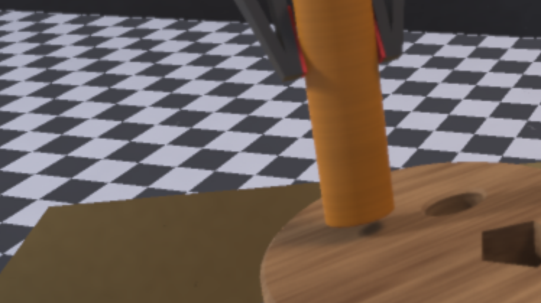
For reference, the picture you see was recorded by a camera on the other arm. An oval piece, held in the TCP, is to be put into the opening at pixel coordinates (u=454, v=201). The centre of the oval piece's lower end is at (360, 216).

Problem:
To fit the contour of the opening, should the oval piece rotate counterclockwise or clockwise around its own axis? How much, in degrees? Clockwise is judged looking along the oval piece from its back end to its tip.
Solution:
12 degrees counterclockwise
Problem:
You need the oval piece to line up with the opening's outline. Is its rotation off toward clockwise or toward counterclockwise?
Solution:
It's off toward clockwise.
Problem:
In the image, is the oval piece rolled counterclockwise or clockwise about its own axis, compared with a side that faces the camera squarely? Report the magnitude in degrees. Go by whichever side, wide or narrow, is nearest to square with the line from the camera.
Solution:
13 degrees counterclockwise
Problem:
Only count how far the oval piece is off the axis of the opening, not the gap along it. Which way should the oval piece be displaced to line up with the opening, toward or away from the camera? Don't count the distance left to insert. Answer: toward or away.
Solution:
away
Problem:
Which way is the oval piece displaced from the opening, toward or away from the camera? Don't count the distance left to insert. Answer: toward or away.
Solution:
toward
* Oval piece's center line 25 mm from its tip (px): (349, 128)
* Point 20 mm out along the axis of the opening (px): (449, 135)
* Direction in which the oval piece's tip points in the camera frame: [0.05, 0.92, 0.39]
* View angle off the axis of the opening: 62 degrees
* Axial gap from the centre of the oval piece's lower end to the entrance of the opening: 4.7 mm
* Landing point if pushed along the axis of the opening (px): (362, 232)
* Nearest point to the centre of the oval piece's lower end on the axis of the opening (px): (453, 186)
